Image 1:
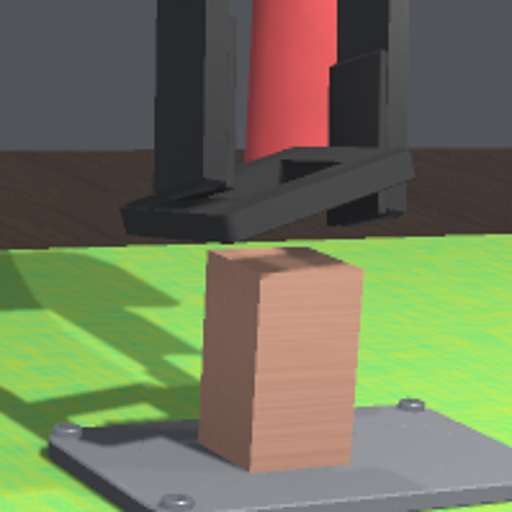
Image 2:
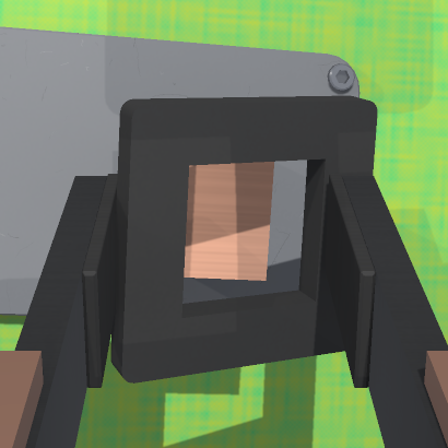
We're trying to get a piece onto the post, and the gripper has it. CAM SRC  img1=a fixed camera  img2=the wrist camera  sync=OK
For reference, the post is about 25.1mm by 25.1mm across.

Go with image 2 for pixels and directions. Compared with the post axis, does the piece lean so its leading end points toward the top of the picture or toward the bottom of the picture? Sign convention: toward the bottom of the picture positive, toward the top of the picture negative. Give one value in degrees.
-8
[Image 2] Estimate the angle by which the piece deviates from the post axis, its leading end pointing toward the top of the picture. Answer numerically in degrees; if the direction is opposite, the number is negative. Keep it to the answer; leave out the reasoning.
8
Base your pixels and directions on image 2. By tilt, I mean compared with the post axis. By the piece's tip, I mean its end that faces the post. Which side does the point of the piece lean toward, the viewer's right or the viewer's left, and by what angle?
The viewer's left, 15°
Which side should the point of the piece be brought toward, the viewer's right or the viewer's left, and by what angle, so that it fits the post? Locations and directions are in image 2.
The viewer's right, 15°
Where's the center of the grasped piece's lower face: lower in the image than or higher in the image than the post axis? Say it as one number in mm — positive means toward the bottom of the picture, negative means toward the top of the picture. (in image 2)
1
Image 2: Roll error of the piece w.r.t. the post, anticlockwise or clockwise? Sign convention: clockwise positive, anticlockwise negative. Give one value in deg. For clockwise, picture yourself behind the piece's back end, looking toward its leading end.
-4
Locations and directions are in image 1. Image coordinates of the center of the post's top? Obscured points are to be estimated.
(285, 259)
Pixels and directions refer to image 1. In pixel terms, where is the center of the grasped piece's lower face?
(269, 206)
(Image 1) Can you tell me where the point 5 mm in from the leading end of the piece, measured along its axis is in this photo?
(263, 183)
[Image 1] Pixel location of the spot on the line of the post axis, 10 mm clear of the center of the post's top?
(287, 213)
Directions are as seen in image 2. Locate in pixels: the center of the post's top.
(207, 212)
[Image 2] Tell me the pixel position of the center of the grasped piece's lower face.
(239, 226)
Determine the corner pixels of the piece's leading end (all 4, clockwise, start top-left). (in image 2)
(119, 98), (359, 95), (342, 336), (109, 369)
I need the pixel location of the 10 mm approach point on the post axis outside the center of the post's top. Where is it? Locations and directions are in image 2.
(216, 219)
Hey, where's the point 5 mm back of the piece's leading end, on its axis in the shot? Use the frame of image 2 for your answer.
(252, 234)
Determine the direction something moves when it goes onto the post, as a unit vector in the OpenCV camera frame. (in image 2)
[-0.16, 0.01, 0.99]
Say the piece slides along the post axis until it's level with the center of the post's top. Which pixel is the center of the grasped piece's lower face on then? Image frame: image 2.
(228, 218)
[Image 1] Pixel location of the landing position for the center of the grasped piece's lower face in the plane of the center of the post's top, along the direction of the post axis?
(266, 259)
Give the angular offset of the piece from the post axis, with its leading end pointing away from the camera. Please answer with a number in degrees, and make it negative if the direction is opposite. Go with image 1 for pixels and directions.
1
